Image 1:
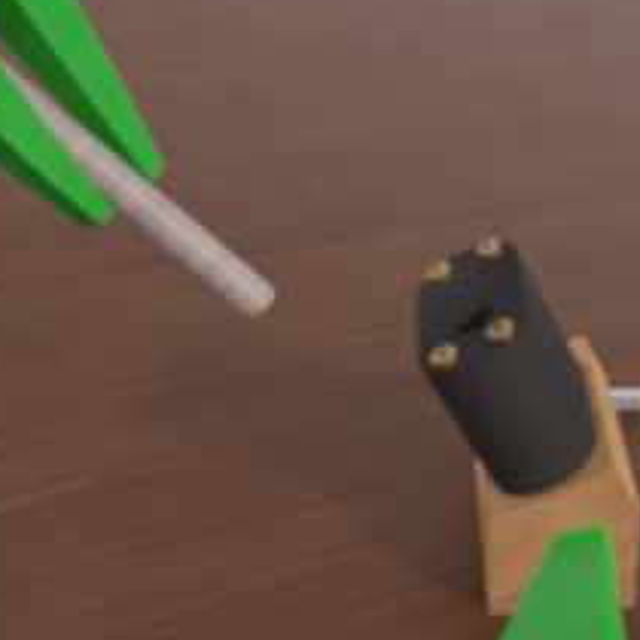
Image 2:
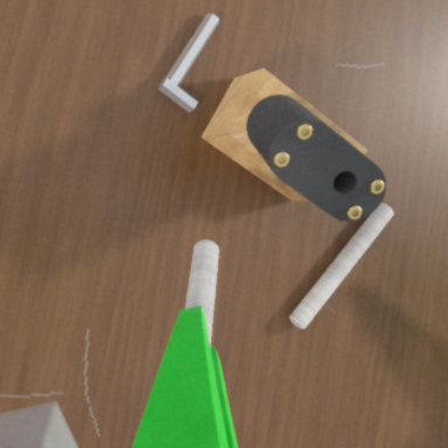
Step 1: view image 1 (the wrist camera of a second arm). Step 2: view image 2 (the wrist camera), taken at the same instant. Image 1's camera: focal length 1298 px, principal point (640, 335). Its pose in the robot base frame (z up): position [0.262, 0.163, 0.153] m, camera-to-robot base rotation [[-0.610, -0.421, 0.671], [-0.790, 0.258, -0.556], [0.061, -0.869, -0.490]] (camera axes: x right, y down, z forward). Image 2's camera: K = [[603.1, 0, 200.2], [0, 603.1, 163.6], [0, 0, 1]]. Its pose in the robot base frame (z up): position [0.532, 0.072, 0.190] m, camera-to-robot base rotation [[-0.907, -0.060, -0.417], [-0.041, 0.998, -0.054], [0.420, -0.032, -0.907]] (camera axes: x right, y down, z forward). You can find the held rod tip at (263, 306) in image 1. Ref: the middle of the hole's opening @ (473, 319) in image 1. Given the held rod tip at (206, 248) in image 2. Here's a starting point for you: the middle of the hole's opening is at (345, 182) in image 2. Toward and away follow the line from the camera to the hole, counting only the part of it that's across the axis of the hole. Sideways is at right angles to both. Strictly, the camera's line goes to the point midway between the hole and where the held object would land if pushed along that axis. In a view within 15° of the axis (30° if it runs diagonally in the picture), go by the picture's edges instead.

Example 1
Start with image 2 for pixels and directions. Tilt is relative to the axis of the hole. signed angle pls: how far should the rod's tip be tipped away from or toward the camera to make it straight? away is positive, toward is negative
+2°
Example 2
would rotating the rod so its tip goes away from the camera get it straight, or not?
yes
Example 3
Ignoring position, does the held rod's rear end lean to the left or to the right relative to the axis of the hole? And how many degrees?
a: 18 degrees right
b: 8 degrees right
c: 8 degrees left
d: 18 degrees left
d
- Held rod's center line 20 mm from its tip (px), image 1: (173, 231)
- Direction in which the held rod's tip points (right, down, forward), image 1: [0.66, 0.64, 0.40]
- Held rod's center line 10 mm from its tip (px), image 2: (203, 273)
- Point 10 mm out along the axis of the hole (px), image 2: (358, 196)
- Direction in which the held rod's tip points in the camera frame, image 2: [0.09, -0.53, 0.84]
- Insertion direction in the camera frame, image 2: [-0.16, -0.36, 0.92]
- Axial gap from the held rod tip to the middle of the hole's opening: 7.6 mm
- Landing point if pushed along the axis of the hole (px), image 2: (202, 235)
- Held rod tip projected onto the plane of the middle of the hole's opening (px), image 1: (286, 338)
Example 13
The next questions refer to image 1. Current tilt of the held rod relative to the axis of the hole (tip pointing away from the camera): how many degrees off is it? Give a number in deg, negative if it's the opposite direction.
-9
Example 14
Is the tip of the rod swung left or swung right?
It's swung right.
